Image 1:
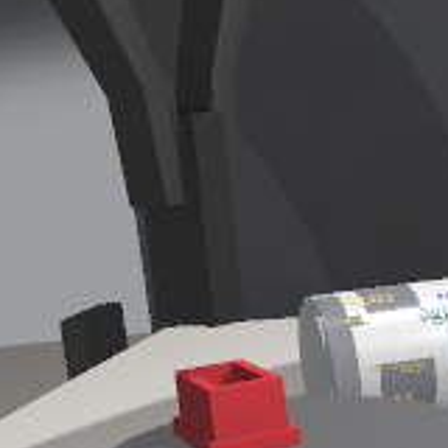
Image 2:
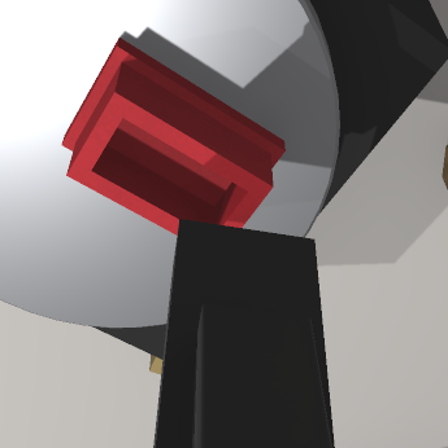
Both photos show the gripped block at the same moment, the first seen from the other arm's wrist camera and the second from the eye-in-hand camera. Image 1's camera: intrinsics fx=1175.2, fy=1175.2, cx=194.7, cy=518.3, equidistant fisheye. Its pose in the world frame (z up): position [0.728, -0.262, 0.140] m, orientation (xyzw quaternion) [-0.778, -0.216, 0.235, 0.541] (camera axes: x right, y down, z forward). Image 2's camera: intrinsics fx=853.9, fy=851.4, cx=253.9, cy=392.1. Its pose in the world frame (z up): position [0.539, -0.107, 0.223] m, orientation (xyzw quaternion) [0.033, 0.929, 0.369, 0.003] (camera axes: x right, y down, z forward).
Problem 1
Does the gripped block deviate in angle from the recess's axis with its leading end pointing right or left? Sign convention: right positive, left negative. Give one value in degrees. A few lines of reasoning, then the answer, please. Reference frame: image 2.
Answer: Leading end at (243, 251)
10 mm back along its center line: (242, 286)
If it were straight, that would be at (243, 285)
The difference has a component of 0.8 px left
At about 5.92 px/mm, that's 0.8 / 5.92 = 0.1 mm
Its tail end leans asin(0.1 / 10) = 1° that way, so its leading end points right
=> 1
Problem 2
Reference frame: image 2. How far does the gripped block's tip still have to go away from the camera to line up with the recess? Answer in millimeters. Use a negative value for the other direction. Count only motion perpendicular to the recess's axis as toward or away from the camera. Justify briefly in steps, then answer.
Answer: Image 2: leading end at (243, 251), recess at (170, 181)
Image 1: leading end at (199, 322), recess at (226, 374)
Let g be the gap along the axis, d the offset away from image 2's camera, and s the offset to the right in image 2
s ≈ 13.4 mm
In image 2 it looks 10.4 mm out along the axis: 0.49 g + 0.87 d - 0.07 s = 10.4
In image 1 it looks 14.2 mm out along the axis: 0.98 g + 0.14 d + 0.13 s = 14.2
Solving: g = 11.8 mm, d = 6.4 mm
=> -6.4
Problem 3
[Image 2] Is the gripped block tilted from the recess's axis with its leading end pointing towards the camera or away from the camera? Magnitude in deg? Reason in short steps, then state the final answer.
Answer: Leading end at (243, 251)
10 mm back along its center line: (242, 286)
If it were straight, that would be at (243, 285)
The difference has a component of 1.1 px away from the camera
At about 4.82 px/mm, that's 1.1 / 4.82 = 0.2 mm
Its tail end leans asin(0.2 / 10) = 1° that way, so its leading end points towards the camera
=> Towards, 1°
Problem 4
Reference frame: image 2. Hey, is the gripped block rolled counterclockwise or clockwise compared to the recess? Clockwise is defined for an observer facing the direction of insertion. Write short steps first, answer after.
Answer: Across its leading end, its midline runs from (176, 242) to (308, 261)
Matched to the recess, that would run from (185, 219) to (297, 281)
So it's rolled about 24° counterclockwise
=> Counterclockwise
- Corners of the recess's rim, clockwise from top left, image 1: (189, 370), (233, 362), (265, 377), (218, 386)
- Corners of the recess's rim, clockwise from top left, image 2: (122, 117), (248, 191), (213, 238), (91, 170)
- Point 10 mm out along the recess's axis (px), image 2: (167, 210)
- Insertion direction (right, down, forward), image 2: [-0.02, -0.69, 0.73]
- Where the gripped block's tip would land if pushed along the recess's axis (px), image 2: (242, 216)
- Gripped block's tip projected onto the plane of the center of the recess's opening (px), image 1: (205, 366)
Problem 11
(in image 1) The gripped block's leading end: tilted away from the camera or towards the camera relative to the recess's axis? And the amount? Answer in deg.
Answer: 0°
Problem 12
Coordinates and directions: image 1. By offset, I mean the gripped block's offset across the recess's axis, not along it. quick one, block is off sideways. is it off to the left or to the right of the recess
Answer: to the left
